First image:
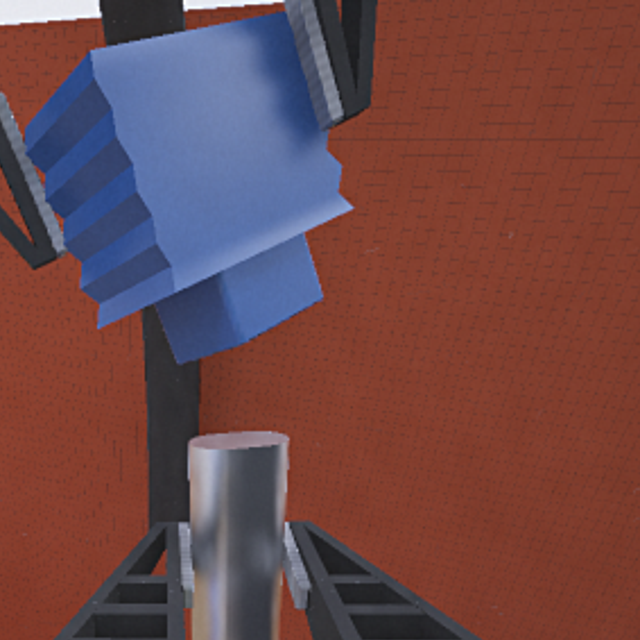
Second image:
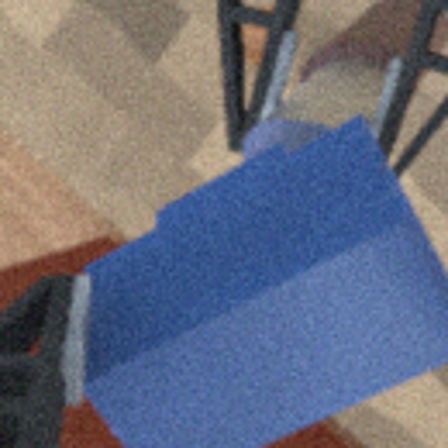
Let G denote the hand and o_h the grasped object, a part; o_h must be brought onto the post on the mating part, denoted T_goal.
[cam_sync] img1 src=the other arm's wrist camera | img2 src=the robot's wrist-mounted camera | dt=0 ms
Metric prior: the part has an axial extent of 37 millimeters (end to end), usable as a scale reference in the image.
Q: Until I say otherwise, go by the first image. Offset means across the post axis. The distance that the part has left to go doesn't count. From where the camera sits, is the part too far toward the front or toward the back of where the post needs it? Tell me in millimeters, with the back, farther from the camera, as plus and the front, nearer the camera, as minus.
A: +5.8 mm
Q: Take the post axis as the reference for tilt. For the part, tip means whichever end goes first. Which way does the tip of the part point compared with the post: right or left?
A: Right
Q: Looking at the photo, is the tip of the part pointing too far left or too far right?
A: It's pointing too far right.
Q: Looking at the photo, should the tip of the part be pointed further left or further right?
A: It should be pointed further left.
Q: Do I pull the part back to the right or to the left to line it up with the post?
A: left
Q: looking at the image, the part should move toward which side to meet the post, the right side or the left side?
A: the left side
